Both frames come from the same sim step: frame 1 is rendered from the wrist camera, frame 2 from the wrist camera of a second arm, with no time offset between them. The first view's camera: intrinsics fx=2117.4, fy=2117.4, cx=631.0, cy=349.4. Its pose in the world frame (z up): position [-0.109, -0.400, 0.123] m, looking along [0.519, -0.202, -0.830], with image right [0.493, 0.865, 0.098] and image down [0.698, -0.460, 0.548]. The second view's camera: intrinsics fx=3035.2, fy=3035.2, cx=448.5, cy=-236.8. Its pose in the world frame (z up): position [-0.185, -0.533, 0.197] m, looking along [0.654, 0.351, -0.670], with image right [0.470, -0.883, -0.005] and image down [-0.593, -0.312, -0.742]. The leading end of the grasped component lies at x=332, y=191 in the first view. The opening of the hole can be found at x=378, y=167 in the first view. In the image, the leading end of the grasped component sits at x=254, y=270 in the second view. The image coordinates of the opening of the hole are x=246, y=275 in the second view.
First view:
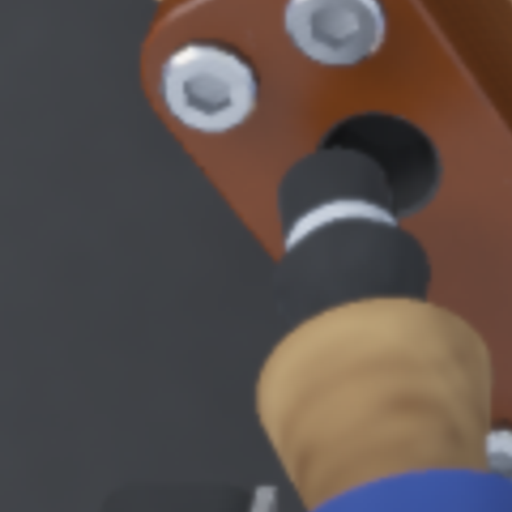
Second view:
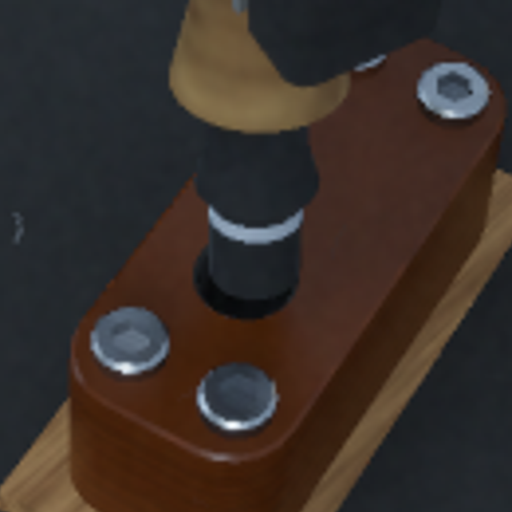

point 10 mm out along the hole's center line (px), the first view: x=363, y=246
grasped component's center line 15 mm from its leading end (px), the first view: x=363, y=334
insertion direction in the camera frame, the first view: [0.00, -0.60, 0.80]
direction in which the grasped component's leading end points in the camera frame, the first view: [-0.23, -0.66, 0.71]
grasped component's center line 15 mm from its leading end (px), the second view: x=258, y=128
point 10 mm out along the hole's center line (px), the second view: x=252, y=206
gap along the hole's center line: 5 mm
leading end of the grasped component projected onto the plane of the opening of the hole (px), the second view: x=251, y=302
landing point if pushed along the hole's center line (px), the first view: x=340, y=156
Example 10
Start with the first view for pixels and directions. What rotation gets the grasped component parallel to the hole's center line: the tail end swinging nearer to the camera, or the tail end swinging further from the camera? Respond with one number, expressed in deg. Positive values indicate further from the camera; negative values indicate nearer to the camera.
-2
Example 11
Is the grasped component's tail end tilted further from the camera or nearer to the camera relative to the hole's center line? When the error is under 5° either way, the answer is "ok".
ok
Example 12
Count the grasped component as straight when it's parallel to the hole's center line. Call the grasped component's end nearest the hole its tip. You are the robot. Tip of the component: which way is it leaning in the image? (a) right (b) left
b
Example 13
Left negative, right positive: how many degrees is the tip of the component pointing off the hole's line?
-15°
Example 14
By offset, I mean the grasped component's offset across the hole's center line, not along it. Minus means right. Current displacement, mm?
3 mm
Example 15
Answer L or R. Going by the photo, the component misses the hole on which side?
L
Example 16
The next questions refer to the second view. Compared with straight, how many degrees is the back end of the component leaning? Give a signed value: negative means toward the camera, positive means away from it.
+15°
